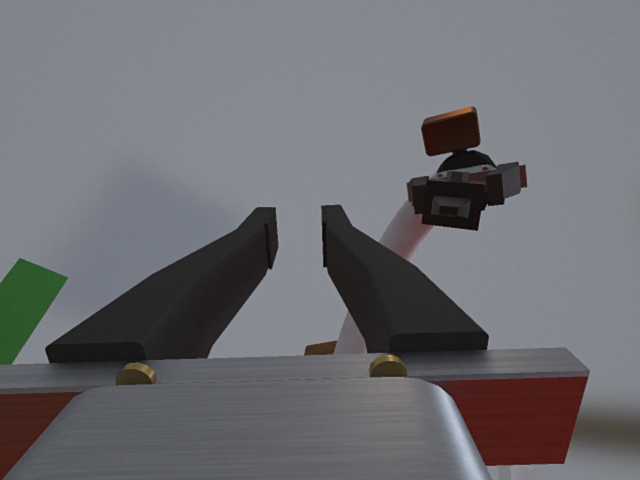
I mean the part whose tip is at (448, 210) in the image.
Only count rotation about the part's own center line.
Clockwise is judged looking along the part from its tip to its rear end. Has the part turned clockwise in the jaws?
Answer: Yes
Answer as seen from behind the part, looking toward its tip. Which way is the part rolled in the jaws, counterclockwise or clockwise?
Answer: Counterclockwise
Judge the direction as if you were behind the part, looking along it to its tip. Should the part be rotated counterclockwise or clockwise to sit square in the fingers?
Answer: Clockwise
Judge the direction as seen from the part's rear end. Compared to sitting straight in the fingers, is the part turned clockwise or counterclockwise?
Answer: Counterclockwise
